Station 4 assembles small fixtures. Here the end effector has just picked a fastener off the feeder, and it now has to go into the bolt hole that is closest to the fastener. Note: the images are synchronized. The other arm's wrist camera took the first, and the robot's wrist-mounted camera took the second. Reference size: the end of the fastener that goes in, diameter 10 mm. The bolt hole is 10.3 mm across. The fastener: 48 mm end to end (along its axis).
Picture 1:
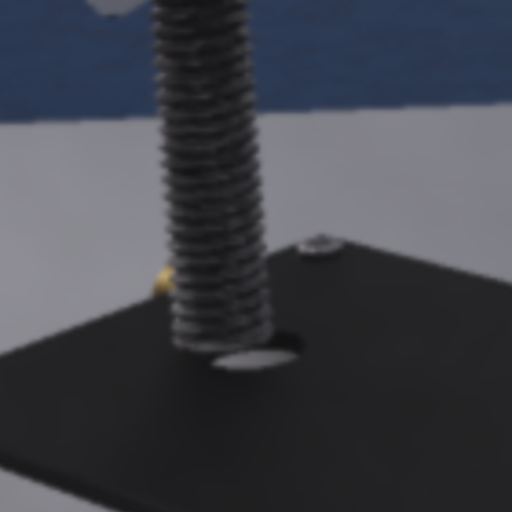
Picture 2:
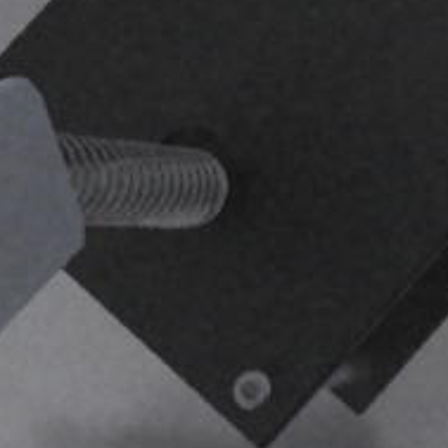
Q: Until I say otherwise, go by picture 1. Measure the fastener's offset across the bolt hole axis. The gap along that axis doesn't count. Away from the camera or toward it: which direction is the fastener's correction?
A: Away from the camera.
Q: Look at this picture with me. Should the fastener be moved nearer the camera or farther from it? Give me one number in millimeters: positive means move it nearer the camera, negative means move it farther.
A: -0.9 mm
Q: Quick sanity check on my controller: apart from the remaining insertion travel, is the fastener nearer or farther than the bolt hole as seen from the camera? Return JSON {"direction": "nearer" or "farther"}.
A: {"direction": "nearer"}
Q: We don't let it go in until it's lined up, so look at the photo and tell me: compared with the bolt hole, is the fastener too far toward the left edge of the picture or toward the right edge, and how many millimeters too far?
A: Toward the left edge, 2.9 mm
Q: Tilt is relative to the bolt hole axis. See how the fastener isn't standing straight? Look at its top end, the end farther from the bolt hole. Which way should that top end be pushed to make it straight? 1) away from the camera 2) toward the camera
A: 2
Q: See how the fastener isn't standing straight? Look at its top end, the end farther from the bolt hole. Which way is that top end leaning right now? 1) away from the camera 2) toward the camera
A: 1
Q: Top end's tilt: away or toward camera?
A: away
